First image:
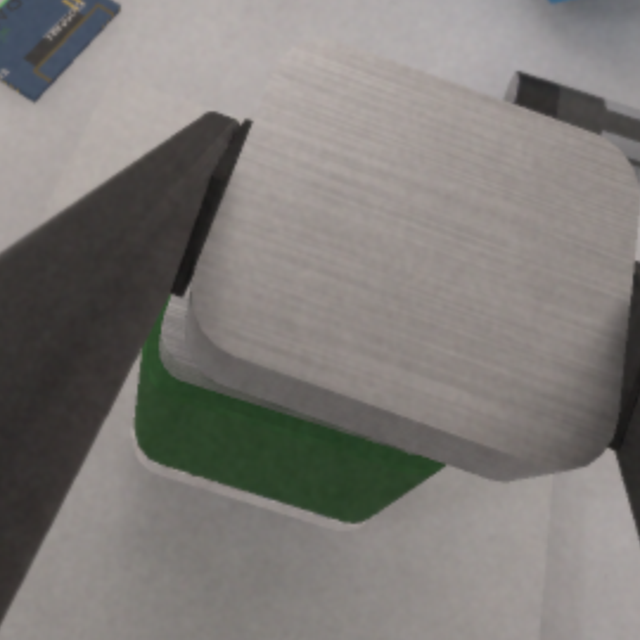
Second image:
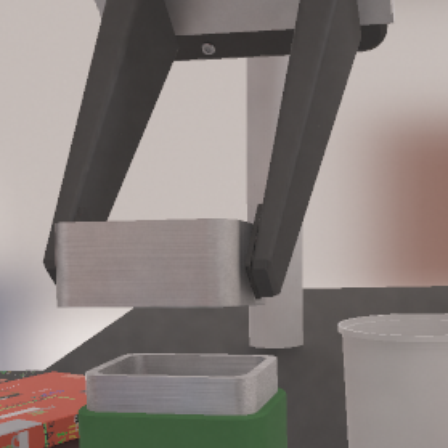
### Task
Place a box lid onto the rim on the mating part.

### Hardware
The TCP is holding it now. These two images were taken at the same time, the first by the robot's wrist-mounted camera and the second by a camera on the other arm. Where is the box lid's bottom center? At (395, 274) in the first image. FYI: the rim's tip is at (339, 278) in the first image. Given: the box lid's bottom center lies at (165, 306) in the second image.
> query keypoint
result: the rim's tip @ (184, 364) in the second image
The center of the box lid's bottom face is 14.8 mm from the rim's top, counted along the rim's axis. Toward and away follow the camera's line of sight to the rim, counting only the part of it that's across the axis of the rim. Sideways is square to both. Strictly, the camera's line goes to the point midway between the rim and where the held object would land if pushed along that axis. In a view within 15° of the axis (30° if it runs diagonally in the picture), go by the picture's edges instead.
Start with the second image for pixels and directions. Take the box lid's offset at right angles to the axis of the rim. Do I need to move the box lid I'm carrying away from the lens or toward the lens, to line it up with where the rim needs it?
I need to move it toward the lens.
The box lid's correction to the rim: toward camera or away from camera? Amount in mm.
Toward camera, 4.3 mm.
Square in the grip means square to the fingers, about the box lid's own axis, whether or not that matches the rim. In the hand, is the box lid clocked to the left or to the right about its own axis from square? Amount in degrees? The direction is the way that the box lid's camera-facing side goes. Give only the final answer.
0 deg
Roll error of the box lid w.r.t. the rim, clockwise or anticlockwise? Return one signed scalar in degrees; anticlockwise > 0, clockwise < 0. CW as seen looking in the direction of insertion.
-2
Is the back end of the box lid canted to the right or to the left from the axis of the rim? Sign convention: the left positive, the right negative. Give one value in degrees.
-1
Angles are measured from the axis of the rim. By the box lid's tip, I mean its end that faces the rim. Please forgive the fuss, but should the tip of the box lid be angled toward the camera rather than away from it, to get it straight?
No
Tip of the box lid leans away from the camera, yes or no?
No
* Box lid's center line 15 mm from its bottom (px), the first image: (422, 245)
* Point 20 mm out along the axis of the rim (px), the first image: (367, 227)
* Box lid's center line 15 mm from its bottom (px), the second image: (164, 248)
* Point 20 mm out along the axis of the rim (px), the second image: (181, 287)
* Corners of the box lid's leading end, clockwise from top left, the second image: (46, 308), (109, 305), (271, 304), (233, 307)
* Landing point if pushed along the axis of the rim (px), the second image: (167, 362)
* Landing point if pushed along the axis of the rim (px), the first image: (371, 308)
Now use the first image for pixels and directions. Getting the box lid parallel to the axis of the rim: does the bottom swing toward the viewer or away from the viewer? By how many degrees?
5 deg toward
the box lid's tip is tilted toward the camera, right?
no
